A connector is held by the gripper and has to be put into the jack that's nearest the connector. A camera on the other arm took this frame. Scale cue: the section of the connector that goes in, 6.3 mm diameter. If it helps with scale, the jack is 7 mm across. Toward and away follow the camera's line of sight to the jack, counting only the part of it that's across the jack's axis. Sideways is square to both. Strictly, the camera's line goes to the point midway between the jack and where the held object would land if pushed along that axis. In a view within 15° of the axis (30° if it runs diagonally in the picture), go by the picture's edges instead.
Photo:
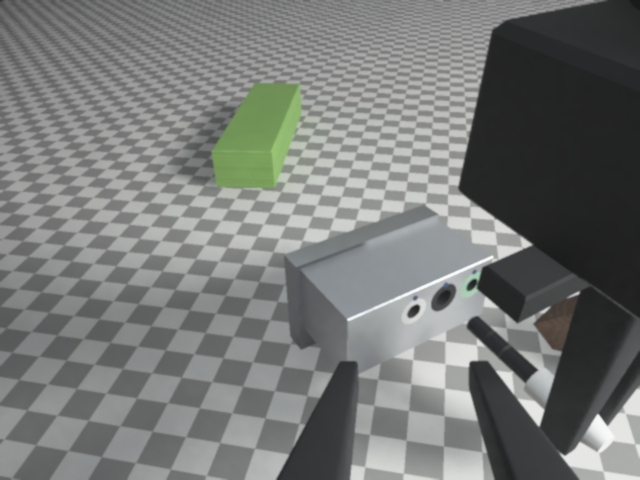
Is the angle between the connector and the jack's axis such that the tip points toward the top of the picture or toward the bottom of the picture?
up
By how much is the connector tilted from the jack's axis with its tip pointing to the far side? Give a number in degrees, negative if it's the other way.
-4
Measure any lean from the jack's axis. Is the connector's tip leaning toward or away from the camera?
It's leaning toward the camera.
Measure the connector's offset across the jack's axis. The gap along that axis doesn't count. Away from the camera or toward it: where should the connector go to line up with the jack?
Toward it
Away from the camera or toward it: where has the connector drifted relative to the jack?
Away from it
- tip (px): (471, 321)
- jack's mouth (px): (443, 297)
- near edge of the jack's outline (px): (439, 294)
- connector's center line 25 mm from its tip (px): (523, 369)
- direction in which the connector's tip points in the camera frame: [-0.51, -0.55, 0.66]
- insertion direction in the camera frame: [-0.51, -0.48, 0.72]
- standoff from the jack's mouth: 12.2 mm
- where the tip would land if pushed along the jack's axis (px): (448, 302)
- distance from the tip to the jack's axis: 4.7 mm
